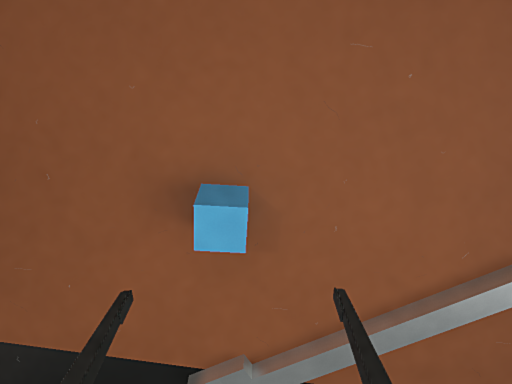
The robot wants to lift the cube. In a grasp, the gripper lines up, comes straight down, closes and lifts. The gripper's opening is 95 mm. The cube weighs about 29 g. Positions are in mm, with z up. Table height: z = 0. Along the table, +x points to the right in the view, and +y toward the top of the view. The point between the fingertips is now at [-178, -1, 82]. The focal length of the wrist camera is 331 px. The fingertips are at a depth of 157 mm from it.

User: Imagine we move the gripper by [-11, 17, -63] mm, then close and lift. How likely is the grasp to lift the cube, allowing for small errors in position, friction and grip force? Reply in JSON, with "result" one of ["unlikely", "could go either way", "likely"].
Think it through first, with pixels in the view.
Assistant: Open fingertips: [143, 203] and [295, 202]
Their height above the table: 19 mm
Way in: clear.
The fingers overlap it by 12 mm from their tips.
Width at the pads: 31 mm
Once gripped, the pads press on it head-on.
Weight: about 29 g
Center of mass: [222, 217], 12 mm horizontally from the middle of where it's gripped
The pads can hold that.
Answer: {"result": "likely"}
